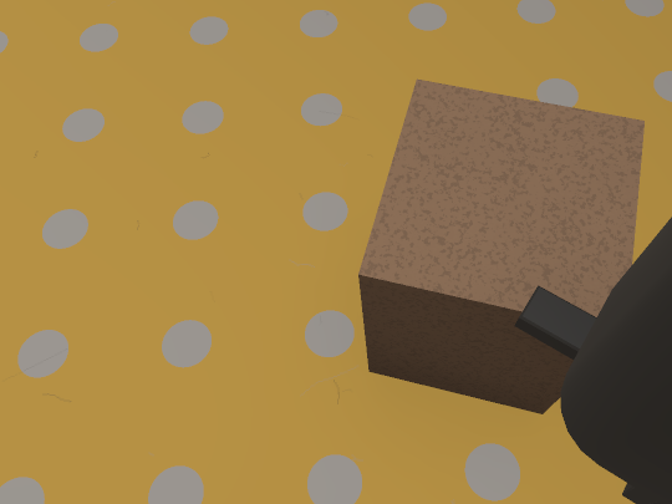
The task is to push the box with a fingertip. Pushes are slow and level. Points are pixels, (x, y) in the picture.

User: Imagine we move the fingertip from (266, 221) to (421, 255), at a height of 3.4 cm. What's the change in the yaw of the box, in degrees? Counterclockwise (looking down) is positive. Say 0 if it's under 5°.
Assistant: 0
